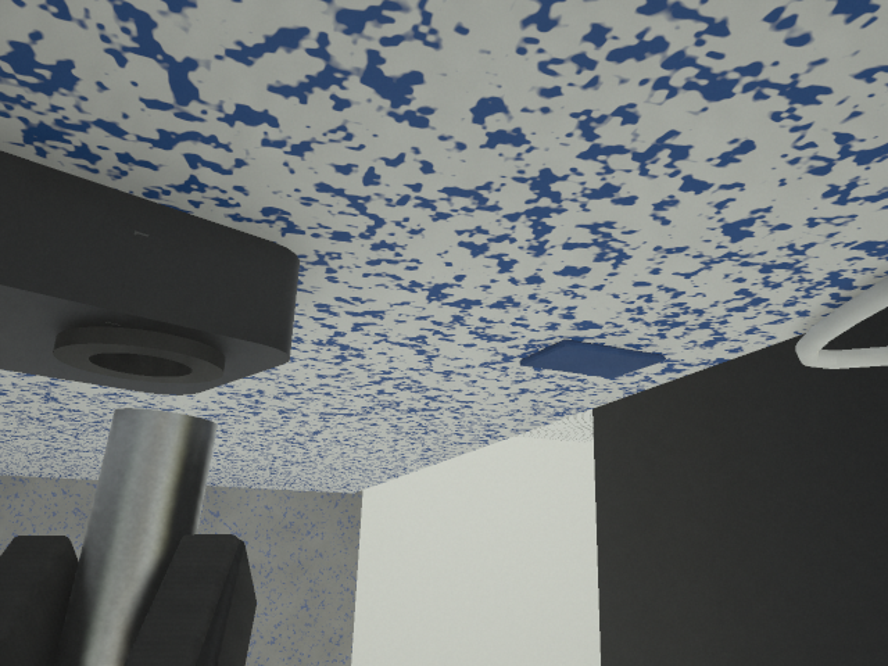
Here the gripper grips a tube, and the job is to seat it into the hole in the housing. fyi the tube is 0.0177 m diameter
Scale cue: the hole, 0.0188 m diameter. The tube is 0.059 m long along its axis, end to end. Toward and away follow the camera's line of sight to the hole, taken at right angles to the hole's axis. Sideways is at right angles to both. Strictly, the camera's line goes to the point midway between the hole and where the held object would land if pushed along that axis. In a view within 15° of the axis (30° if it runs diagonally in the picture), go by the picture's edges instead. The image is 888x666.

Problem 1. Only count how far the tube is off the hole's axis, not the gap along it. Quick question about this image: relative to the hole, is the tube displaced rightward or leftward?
It's displaced rightward.

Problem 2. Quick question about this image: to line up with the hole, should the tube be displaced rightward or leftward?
It should be displaced leftward.

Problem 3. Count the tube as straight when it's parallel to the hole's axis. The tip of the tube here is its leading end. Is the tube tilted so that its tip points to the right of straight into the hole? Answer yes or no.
yes

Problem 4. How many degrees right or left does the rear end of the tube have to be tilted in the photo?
3° right.

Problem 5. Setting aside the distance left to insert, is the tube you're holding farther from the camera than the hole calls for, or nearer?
Nearer
